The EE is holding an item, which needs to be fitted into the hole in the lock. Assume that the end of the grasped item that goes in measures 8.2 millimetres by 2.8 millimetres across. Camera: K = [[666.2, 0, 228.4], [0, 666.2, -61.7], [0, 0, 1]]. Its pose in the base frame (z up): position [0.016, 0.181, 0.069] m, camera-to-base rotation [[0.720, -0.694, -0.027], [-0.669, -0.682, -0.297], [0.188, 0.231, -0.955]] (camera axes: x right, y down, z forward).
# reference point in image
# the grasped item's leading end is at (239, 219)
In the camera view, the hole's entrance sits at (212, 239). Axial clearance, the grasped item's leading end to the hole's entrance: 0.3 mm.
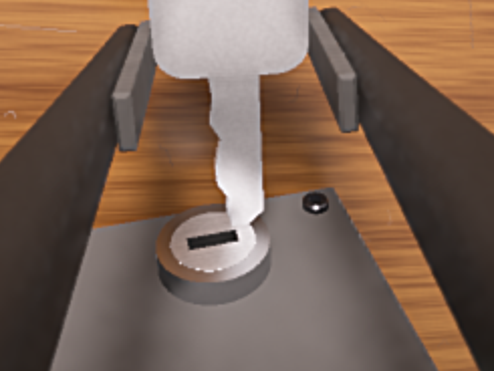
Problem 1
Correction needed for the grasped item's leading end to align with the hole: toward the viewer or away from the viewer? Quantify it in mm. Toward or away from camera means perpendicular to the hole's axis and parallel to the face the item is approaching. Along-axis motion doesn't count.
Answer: Toward, 4.3 mm
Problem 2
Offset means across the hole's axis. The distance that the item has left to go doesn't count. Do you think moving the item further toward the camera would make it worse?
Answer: No
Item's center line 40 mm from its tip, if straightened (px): (224, 2)
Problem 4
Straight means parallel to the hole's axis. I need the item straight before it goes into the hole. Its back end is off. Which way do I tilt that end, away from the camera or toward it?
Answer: Away from the camera.
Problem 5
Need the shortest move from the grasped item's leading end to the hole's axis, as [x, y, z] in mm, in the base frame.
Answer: [-4.1, 3.4, 3.6]
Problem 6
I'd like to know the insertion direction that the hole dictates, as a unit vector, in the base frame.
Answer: [-0.63, -0.77, 0.00]
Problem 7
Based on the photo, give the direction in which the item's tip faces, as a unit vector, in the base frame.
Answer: [-0.62, -0.77, -0.12]
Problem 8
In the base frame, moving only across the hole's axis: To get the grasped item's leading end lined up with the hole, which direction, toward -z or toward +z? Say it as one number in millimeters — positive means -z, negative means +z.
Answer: -3.6
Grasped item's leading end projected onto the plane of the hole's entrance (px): (239, 220)
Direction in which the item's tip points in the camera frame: [0.05, 0.93, 0.36]
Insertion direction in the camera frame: [0.06, 0.97, 0.25]
